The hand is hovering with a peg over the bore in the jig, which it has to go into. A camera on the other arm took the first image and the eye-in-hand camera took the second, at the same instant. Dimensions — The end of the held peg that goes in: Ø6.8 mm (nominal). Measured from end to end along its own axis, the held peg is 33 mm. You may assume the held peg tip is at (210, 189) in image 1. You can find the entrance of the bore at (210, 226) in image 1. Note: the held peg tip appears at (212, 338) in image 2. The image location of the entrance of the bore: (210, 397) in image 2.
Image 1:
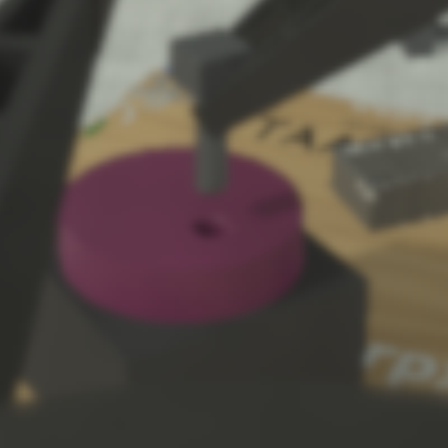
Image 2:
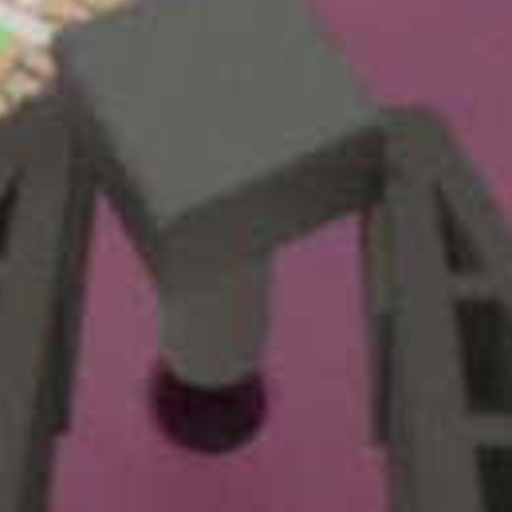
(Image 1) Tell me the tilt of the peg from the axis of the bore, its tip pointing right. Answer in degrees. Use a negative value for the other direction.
0
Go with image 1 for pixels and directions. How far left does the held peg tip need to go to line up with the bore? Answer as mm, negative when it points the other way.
0.0
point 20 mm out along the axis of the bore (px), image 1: (210, 142)
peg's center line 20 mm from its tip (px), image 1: (211, 102)
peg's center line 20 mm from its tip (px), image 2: (215, 190)
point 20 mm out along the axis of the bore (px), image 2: (214, 260)
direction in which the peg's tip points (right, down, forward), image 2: [0.01, 0.54, 0.84]
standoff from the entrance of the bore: 9.0 mm
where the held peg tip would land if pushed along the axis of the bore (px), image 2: (210, 397)
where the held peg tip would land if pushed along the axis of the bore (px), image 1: (210, 226)
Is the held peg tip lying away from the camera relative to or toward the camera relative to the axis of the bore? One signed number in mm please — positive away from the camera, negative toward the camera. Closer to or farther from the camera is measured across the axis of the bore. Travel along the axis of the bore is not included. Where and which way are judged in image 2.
0.0
